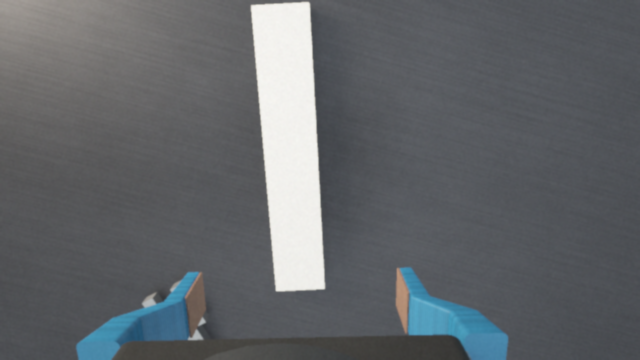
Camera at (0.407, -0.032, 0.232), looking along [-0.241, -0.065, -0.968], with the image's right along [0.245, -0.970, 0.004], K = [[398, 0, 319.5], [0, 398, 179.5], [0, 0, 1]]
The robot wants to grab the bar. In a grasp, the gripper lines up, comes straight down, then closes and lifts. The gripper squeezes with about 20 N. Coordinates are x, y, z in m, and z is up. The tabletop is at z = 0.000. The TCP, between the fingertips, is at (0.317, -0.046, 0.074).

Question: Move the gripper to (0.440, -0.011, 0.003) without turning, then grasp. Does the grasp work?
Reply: Yes.
